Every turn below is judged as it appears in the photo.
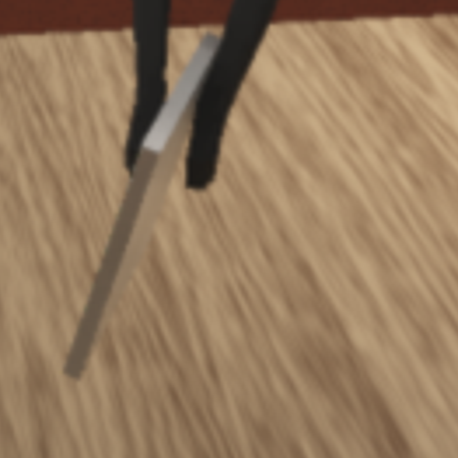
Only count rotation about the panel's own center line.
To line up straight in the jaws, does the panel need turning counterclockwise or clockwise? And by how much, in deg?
counterclockwise, 12°
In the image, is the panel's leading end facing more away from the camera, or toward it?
toward
